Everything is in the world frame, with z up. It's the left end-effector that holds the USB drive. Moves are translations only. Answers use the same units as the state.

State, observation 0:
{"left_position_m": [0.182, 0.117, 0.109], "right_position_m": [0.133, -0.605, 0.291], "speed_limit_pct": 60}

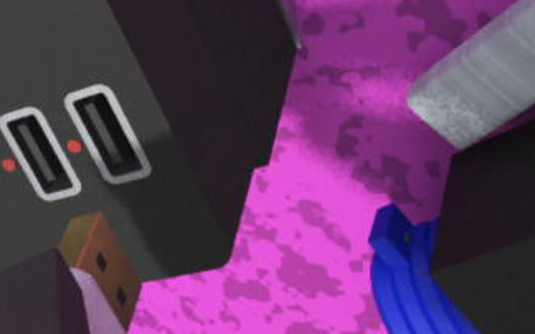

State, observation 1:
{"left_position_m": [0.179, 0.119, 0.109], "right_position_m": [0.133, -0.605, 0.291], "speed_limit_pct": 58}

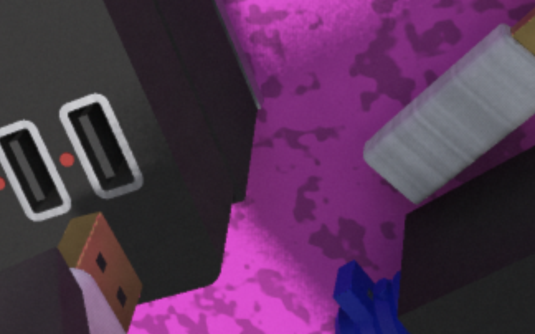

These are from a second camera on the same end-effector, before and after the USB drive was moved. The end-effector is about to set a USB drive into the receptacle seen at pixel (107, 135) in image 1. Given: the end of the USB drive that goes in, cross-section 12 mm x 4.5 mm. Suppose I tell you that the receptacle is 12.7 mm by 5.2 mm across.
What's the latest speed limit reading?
58%
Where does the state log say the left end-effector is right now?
[0.179, 0.119, 0.109]
